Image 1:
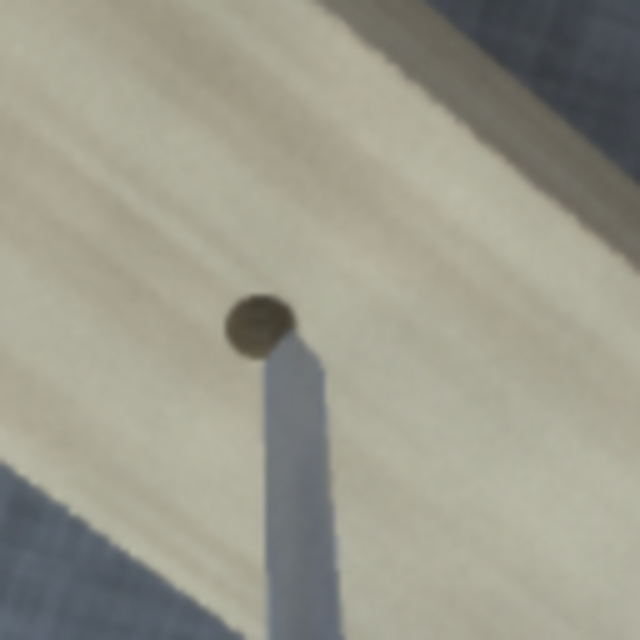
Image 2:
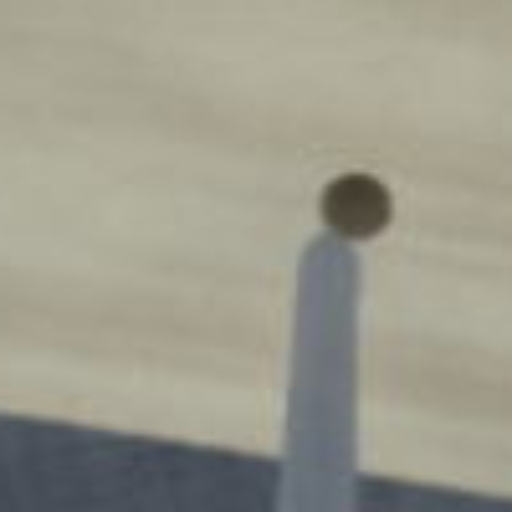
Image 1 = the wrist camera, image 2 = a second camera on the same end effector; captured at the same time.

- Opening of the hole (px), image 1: (261, 327)
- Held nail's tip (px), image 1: (291, 333)
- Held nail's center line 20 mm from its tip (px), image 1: (297, 456)
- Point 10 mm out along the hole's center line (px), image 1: (262, 384)
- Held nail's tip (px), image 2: (330, 229)
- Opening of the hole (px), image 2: (355, 207)
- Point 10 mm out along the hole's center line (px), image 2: (355, 255)
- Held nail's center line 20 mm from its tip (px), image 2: (325, 334)
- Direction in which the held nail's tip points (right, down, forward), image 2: [0.05, -0.31, 0.95]
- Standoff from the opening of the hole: 1 mm
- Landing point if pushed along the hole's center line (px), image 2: (331, 223)
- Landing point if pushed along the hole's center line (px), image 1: (290, 325)
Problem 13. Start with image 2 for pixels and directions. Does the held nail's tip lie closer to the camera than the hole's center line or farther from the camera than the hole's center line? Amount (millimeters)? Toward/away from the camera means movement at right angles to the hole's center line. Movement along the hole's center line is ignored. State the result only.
1 mm farther
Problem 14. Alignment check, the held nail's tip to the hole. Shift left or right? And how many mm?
2 mm right
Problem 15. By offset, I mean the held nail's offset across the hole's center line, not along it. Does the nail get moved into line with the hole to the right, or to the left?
right
